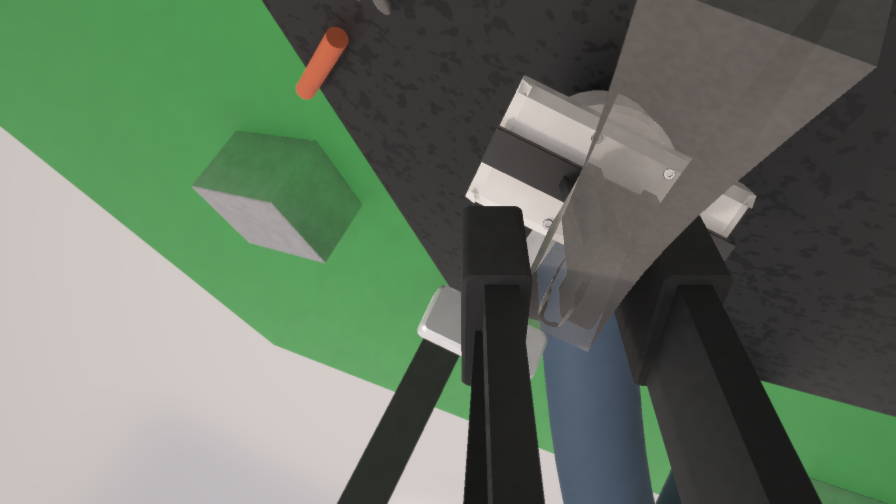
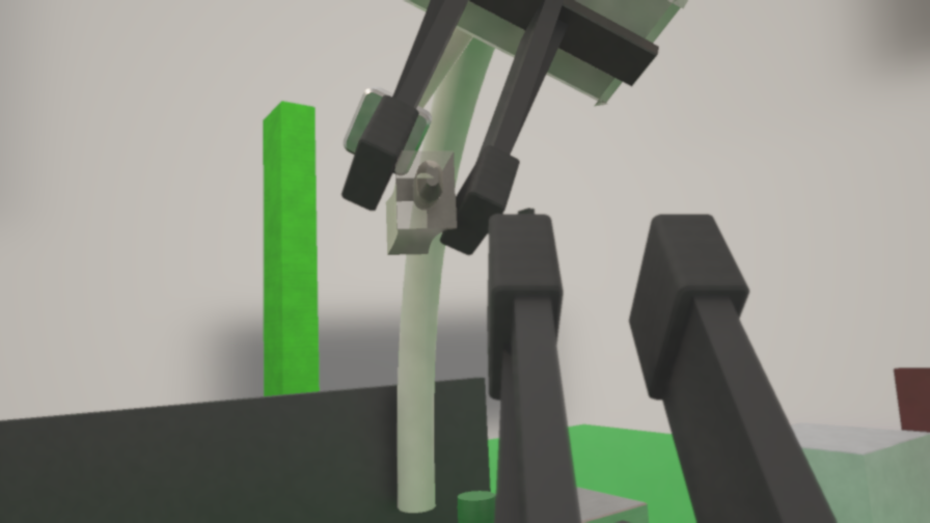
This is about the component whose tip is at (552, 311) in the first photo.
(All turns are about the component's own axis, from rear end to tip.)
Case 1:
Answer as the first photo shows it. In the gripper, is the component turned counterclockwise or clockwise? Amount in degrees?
Clockwise, 26°
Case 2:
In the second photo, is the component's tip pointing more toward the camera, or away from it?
Toward
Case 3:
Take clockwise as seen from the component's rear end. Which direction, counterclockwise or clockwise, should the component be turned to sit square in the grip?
Counterclockwise
